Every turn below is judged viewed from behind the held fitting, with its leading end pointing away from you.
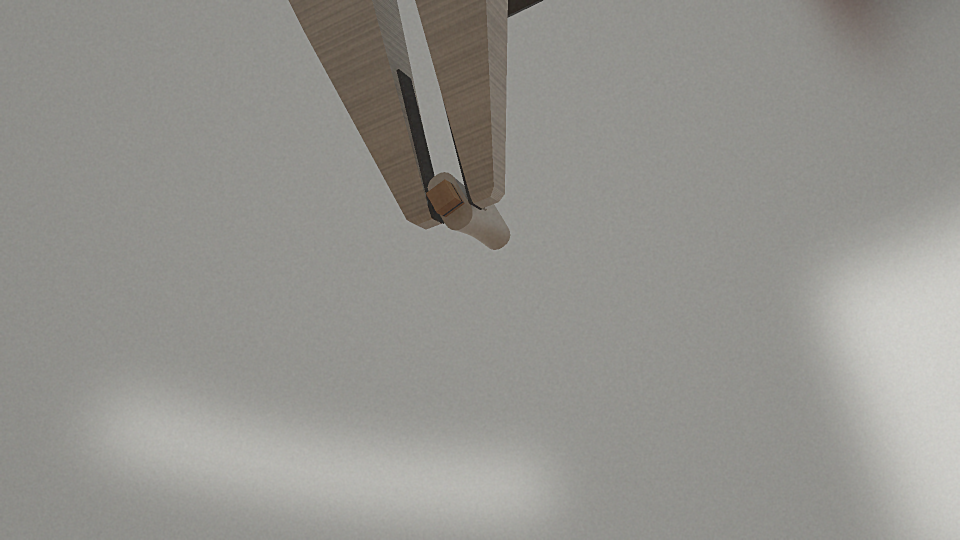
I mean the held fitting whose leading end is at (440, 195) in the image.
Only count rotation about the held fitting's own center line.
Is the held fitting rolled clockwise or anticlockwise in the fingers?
Clockwise
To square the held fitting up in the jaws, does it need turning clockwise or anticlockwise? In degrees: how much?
Anticlockwise, 16 degrees
